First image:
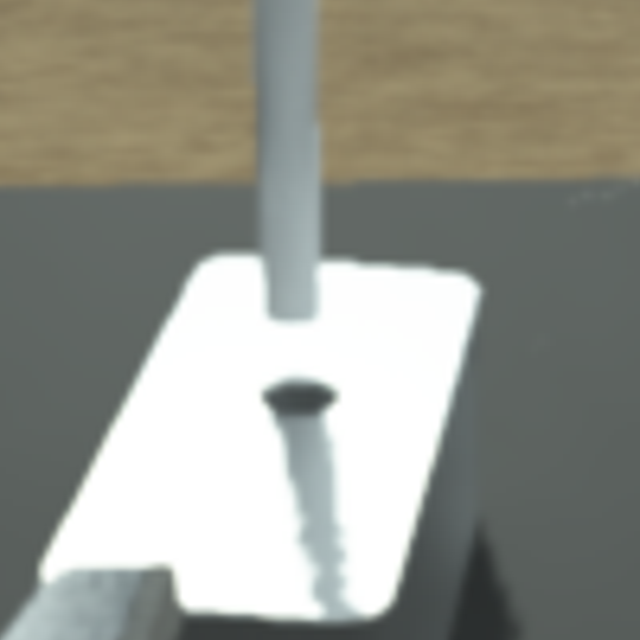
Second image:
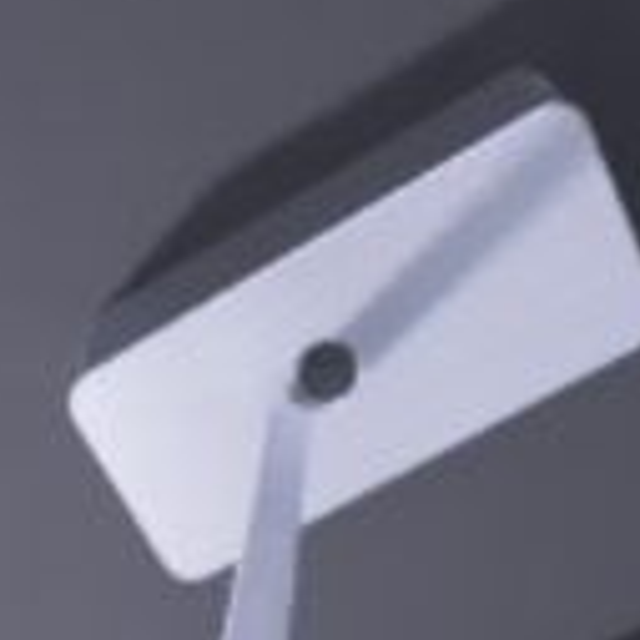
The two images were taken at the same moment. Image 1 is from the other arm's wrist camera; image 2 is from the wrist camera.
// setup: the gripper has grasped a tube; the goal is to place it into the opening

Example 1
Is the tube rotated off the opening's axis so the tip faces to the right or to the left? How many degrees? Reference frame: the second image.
right, 6°
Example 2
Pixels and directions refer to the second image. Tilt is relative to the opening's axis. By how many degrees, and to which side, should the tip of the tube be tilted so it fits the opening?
6° to the left
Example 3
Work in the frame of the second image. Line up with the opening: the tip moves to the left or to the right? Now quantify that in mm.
right, 7.9 mm
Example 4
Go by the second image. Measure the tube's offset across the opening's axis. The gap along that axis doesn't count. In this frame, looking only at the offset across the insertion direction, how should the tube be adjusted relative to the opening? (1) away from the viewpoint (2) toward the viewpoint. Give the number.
2
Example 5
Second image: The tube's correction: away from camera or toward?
Toward the camera.
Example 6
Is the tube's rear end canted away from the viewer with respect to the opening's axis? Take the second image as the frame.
yes
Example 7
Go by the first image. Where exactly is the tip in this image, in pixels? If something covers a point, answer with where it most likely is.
(292, 317)
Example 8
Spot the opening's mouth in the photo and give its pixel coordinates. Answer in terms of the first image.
(299, 395)
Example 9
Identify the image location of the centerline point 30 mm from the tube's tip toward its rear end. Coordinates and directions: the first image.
(286, 101)
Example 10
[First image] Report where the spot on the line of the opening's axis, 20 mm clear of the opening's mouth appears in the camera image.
(294, 260)
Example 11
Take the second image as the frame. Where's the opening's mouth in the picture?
(327, 373)
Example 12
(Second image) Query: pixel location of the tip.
(287, 426)
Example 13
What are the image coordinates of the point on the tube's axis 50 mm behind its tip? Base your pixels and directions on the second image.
(267, 561)
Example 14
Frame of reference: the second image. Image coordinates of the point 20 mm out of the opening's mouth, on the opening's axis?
(335, 411)
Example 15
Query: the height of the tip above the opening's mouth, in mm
7.0 mm
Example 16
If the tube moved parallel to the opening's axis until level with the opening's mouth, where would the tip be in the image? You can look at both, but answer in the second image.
(286, 413)
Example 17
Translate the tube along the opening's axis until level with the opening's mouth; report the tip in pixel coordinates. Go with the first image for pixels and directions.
(294, 362)
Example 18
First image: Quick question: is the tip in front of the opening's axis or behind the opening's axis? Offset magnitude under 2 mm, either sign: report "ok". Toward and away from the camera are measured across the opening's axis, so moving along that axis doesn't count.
behind
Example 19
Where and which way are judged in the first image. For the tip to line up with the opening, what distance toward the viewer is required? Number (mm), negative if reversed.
9.5
